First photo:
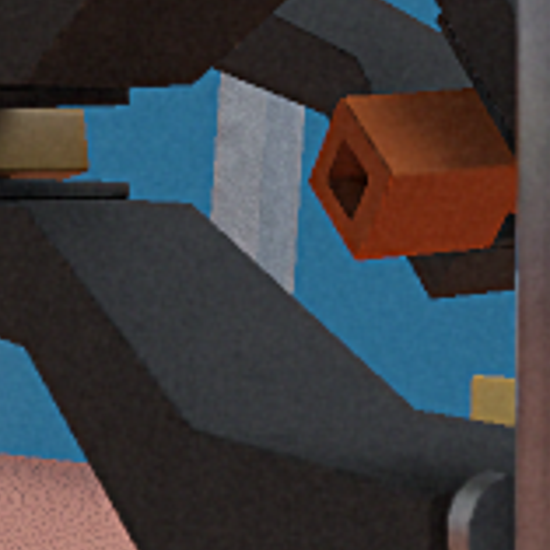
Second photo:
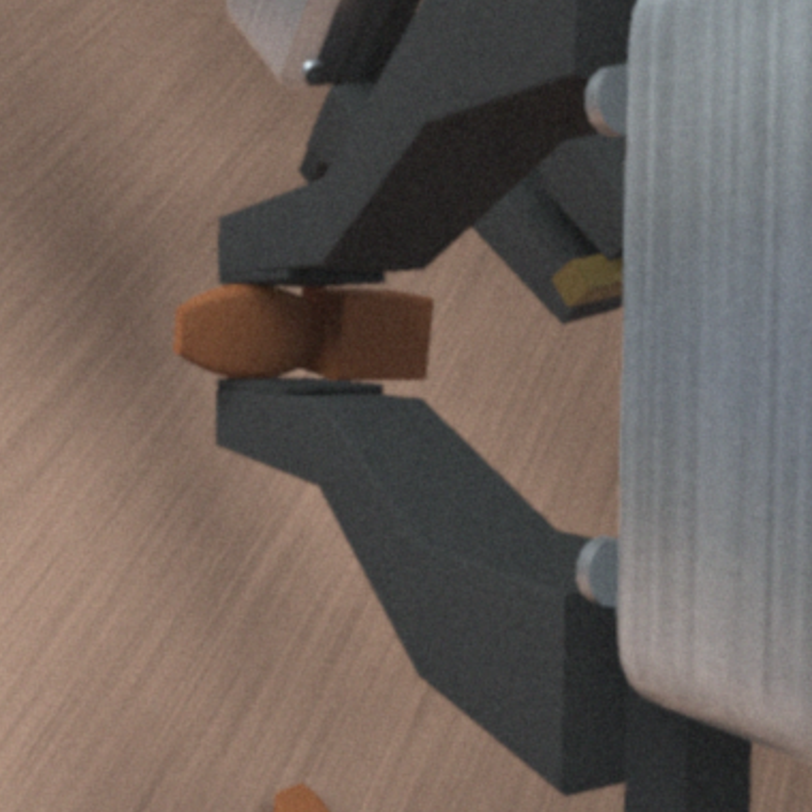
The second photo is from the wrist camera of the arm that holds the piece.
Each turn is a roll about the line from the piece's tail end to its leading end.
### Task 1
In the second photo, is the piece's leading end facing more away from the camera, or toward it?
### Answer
Away
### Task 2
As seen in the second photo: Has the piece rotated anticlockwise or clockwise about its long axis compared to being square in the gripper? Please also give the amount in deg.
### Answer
Clockwise, 7 deg
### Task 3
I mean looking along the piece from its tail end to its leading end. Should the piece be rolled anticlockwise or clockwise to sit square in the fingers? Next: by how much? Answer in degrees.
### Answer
Anticlockwise, 7 deg
